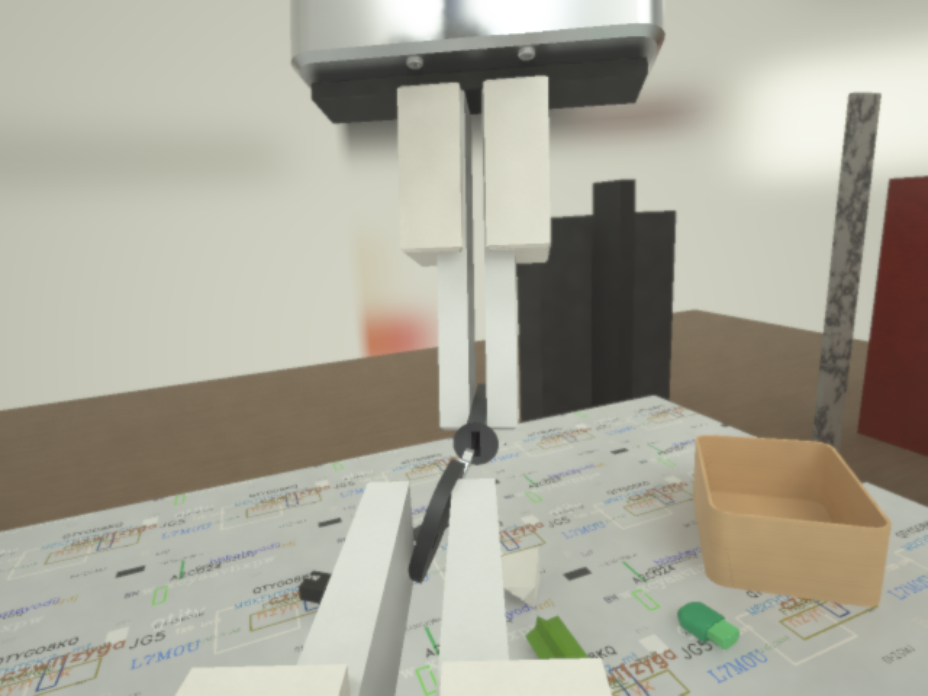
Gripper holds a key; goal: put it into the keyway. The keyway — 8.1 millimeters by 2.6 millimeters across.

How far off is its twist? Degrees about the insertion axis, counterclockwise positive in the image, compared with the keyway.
-19
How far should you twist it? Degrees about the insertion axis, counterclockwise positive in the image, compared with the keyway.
+19
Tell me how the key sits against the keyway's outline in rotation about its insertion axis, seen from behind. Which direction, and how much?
Clockwise, 19 degrees
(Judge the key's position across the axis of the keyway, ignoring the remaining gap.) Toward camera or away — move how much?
0.9 mm toward the camera.
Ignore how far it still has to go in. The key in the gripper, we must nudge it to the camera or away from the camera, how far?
To the camera, 0.9 mm.
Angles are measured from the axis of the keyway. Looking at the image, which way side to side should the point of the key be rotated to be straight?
Left
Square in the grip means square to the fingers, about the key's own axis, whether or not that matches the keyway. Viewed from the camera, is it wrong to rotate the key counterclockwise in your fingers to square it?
No
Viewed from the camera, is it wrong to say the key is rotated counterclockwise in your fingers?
Yes
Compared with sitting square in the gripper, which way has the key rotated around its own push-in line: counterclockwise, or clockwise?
It has rotated clockwise, by 19 degrees.
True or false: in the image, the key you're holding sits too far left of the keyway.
True
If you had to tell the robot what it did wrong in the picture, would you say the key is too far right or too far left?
I'd say it's too far left.
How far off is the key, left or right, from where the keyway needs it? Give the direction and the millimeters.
1.1 mm left
